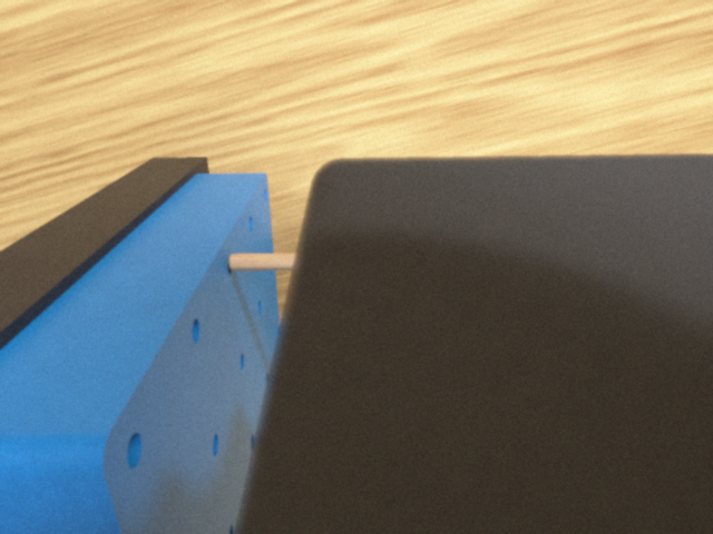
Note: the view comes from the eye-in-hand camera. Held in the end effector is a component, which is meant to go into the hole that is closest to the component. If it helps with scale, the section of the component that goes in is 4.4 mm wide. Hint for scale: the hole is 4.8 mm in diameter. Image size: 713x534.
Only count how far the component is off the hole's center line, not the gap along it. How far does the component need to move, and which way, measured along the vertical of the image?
1 mm toward the bottom
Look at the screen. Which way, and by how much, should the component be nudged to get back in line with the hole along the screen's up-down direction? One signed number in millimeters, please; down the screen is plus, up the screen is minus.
+1 mm
